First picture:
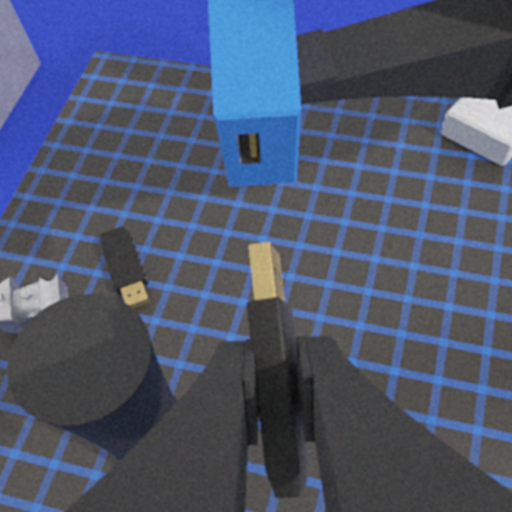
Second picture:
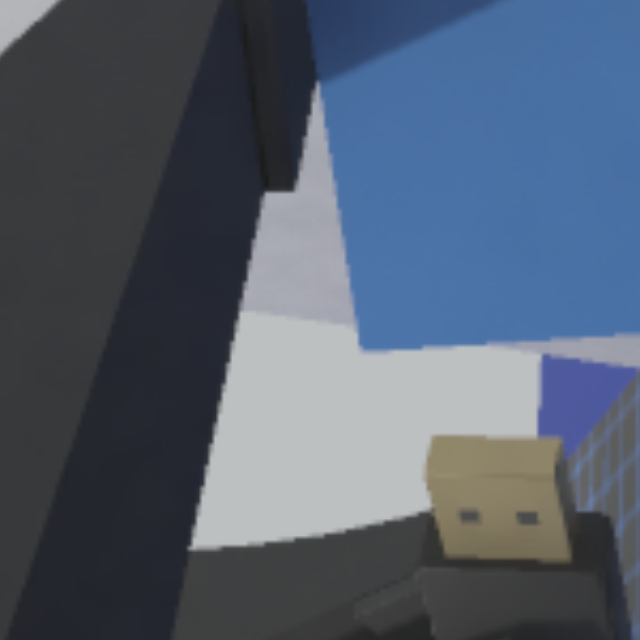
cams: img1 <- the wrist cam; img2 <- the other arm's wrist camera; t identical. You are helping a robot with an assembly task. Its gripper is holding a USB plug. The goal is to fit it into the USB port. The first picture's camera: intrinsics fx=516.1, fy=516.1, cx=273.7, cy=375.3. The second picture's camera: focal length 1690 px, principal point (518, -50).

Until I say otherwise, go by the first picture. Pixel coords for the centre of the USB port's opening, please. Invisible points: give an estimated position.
(249, 149)

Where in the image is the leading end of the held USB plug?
(264, 249)

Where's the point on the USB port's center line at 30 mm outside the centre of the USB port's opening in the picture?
(256, 276)

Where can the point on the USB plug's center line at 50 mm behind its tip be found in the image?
(290, 479)

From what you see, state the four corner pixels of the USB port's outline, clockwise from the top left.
(236, 134), (259, 132), (261, 163), (240, 164)

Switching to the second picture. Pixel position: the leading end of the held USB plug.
(492, 455)

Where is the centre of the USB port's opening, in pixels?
(519, 236)

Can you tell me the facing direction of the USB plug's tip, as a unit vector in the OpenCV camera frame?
[-0.14, -0.82, -0.56]

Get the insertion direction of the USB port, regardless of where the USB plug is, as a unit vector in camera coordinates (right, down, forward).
[-0.05, -0.80, -0.60]

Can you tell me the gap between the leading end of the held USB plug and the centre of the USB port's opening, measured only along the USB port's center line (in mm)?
25.3 mm

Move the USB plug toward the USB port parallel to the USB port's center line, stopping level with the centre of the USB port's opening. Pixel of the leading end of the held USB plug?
(475, 259)

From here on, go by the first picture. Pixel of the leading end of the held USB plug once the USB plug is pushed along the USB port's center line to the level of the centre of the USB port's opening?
(257, 139)

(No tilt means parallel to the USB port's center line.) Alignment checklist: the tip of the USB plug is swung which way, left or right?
left

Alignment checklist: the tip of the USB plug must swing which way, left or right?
right

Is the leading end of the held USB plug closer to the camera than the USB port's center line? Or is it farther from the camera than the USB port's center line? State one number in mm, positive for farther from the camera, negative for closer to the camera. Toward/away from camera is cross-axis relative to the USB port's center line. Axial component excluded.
-3.7

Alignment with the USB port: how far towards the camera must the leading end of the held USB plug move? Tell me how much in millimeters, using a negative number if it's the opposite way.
-3.7

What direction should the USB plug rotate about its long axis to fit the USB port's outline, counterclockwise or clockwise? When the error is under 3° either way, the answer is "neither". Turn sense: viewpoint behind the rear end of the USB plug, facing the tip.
Clockwise

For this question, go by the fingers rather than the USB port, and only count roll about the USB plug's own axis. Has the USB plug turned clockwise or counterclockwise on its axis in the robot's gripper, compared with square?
Counterclockwise

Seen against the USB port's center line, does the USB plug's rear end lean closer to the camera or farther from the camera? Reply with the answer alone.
Farther

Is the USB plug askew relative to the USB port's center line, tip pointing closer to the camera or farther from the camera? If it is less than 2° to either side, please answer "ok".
Closer

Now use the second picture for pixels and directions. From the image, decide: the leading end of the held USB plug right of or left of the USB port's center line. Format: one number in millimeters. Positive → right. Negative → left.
-3.7

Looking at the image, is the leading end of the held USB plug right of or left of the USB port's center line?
Left

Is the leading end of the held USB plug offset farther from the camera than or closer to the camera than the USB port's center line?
Closer
